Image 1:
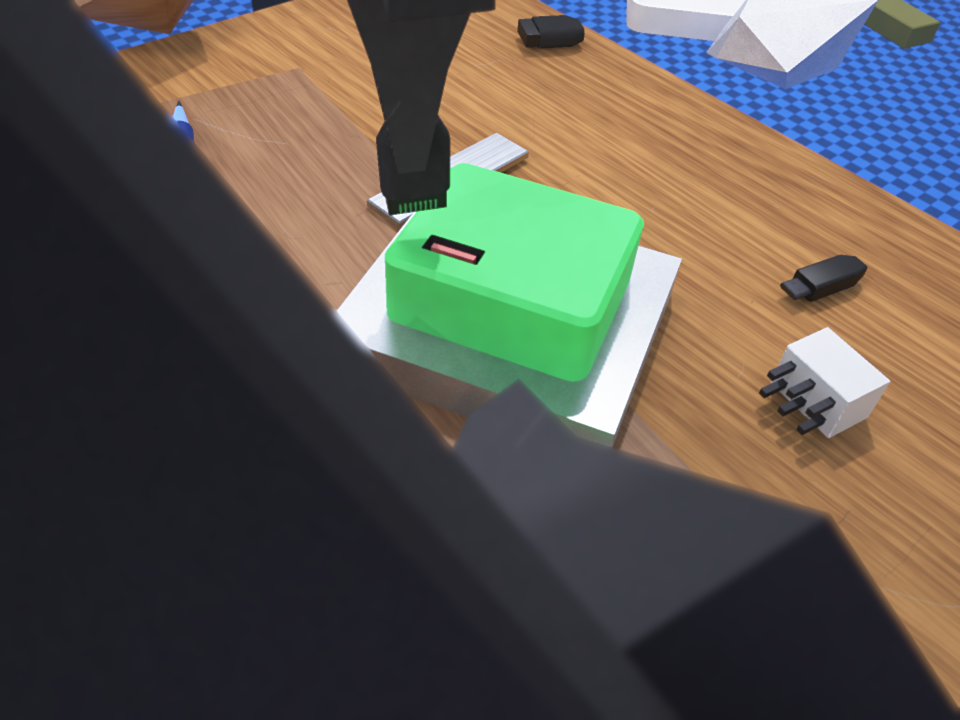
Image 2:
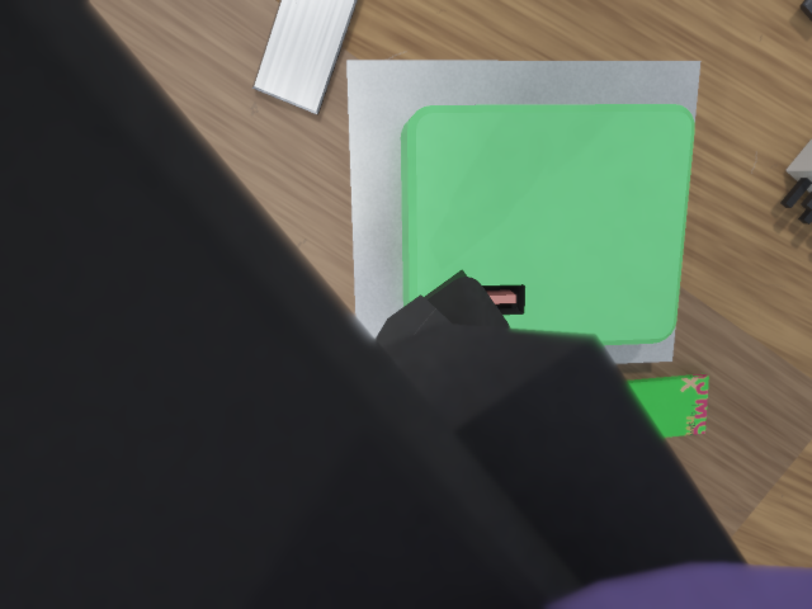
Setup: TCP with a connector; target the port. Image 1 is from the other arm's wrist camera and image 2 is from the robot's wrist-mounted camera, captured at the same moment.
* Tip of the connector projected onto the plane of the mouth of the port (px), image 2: (432, 293)
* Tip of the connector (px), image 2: (438, 303)
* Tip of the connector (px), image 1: (416, 204)
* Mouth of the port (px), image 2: (488, 300)
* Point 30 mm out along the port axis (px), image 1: (457, 160)
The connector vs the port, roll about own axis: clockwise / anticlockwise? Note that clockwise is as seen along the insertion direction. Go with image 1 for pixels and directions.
Anticlockwise
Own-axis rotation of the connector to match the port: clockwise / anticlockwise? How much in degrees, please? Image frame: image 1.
36 degrees clockwise
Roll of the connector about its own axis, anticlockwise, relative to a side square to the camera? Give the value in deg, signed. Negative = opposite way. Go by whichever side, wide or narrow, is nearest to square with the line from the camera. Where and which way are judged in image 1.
9
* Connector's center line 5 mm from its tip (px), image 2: (441, 311)
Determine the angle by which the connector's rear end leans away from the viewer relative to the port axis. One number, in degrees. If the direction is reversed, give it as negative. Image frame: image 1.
-7
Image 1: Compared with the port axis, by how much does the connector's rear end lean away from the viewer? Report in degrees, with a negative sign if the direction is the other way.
-7
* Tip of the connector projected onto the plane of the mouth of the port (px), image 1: (416, 232)
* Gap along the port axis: 0.0101 m
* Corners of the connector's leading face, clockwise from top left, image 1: (385, 200), (442, 192), (447, 207), (389, 216)
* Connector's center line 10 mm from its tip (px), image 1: (415, 177)
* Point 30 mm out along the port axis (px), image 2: (524, 338)
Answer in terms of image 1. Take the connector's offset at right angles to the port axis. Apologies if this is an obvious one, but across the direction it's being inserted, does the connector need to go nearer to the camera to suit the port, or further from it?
nearer
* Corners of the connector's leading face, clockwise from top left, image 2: (397, 315), (462, 268), (478, 291), (415, 336)
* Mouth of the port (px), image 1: (453, 249)
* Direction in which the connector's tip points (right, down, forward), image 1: [-0.03, 0.59, 0.81]
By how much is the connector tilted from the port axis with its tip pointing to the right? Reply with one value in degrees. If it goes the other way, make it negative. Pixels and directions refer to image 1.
2
